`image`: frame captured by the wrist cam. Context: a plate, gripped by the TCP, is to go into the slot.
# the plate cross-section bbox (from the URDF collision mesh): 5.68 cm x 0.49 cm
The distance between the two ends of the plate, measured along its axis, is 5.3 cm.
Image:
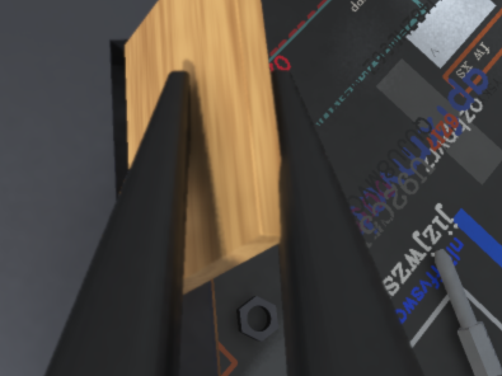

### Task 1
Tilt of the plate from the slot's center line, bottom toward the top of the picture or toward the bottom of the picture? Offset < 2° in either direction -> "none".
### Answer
down
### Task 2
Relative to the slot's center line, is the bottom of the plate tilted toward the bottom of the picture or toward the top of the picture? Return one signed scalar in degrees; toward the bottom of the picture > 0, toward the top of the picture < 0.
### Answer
+10.0
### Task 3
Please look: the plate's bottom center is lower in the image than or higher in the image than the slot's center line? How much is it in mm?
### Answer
3.6 mm lower
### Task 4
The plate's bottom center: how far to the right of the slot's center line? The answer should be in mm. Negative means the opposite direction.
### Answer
+2.1
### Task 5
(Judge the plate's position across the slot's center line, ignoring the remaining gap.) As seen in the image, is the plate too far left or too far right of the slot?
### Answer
Too far right
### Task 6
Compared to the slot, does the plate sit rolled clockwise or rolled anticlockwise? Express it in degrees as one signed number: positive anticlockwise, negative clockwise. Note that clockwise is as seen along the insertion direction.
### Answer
-3.0
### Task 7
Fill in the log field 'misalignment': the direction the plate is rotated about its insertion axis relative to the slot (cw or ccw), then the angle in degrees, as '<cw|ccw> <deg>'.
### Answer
cw 3.0
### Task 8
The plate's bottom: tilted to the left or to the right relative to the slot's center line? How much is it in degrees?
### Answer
16.5° left
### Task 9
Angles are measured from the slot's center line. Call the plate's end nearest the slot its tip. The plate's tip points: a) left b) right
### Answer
a
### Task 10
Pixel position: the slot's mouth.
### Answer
[127, 160]
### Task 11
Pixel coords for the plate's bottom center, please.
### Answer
[139, 167]
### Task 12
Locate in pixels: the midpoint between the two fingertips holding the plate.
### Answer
[229, 91]
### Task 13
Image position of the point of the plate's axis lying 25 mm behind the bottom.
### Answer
[186, 122]
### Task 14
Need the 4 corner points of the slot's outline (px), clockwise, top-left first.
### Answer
[110, 39], [132, 39], [145, 293], [120, 295]
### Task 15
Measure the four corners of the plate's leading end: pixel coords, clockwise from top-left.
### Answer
[124, 45], [145, 48], [156, 309], [132, 308]
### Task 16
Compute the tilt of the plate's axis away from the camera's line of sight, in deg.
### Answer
28.4
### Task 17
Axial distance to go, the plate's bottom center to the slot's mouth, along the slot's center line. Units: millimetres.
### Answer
Can't tell exactly when looking along the axis: roughly 3 to 23 mm. A look from the side would help.
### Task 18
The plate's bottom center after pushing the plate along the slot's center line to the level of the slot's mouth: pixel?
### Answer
[135, 177]
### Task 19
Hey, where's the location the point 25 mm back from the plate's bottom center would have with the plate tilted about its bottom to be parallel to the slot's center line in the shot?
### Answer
[148, 143]
